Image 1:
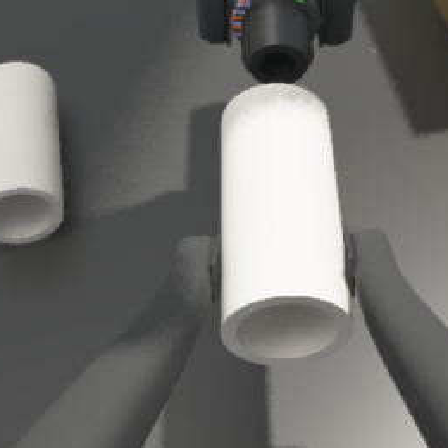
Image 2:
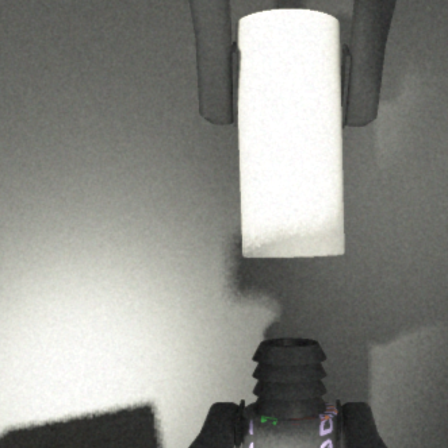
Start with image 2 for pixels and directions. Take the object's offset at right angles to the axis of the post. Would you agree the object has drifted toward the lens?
Yes
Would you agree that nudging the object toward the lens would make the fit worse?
Yes
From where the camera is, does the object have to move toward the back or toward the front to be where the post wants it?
back
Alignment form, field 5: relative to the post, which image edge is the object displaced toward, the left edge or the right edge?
Right edge
